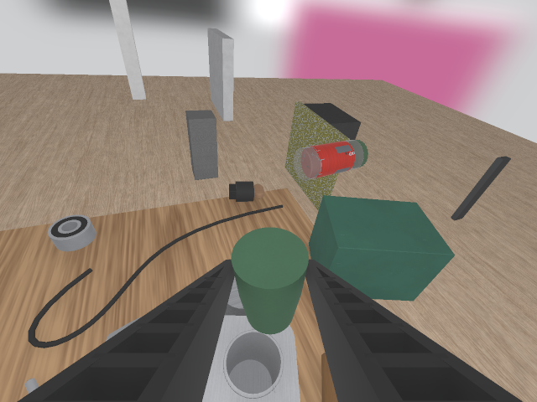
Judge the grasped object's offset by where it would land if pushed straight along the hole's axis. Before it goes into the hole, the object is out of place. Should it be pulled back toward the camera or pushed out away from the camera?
Pulled back
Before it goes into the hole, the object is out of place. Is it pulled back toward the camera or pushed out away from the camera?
Pushed out
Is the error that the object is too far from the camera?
Yes
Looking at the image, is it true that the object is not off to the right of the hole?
No
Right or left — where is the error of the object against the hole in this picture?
Right
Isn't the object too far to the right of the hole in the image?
Yes
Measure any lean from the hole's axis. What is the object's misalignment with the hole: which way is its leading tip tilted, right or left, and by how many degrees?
Right, 6 degrees
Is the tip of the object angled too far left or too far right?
Too far right
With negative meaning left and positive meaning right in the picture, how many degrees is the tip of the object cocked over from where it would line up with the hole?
6°
